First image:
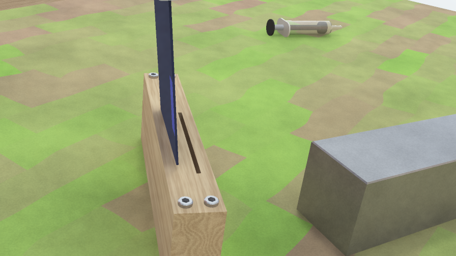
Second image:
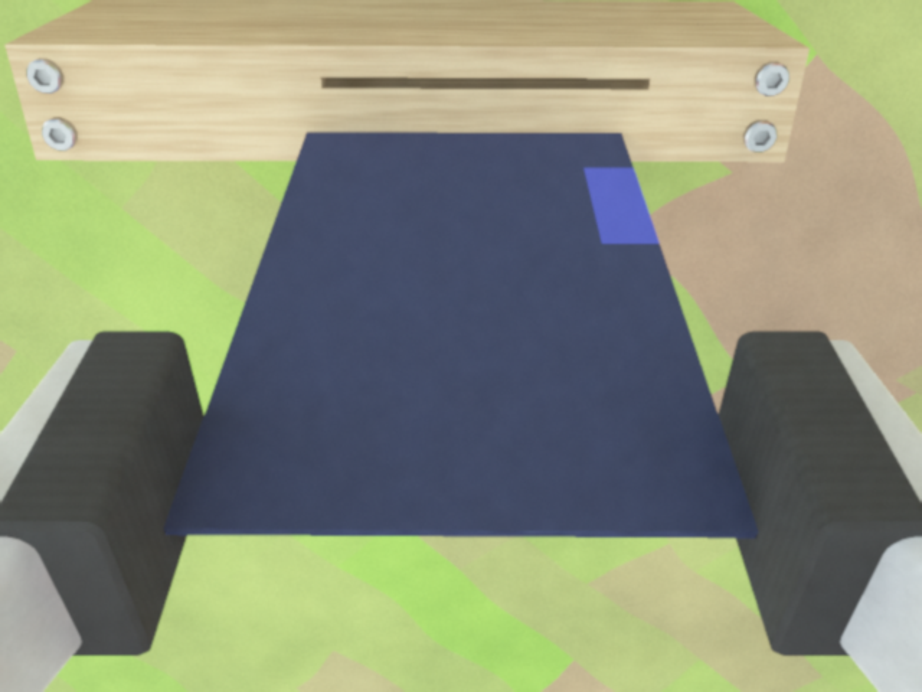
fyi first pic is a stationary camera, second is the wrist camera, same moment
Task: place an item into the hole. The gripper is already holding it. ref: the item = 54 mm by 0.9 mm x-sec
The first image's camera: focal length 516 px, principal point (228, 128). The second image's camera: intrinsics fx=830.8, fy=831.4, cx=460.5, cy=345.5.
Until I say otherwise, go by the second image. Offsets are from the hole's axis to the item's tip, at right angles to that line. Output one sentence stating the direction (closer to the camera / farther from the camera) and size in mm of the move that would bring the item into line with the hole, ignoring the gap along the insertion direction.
Move it 7.9 mm closer to the camera.

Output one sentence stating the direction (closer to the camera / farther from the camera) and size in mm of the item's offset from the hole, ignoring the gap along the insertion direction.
The item is 7.9 mm farther from the camera.

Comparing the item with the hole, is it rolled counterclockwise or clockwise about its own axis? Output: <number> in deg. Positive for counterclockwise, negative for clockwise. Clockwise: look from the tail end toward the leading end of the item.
1

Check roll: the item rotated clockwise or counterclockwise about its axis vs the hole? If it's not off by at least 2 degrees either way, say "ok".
ok

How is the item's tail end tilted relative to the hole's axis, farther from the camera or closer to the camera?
Farther
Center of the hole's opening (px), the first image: (188, 139)
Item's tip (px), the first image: (168, 134)
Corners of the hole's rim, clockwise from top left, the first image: (177, 113), (181, 113), (200, 172), (196, 172)
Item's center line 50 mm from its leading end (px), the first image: (162, 26)
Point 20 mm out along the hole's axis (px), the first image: (192, 99)
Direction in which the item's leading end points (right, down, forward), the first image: [-0.01, 0.89, 0.46]
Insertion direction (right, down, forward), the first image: [-0.12, 0.88, 0.46]
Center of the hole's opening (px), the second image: (485, 83)
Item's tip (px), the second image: (464, 134)
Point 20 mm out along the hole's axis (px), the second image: (491, 119)
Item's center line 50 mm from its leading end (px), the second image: (462, 303)
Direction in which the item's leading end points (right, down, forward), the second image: [0.01, -0.62, 0.78]
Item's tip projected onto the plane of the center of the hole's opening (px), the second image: (463, 132)
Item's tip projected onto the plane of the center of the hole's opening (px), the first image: (168, 136)
